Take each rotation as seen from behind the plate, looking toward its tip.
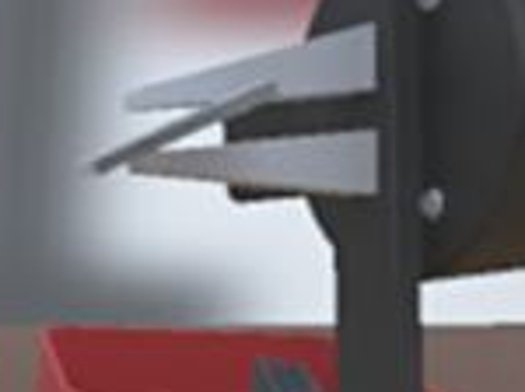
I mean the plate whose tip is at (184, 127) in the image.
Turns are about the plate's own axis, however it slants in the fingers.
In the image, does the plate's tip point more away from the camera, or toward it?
Toward

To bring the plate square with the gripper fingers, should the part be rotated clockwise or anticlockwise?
Anticlockwise
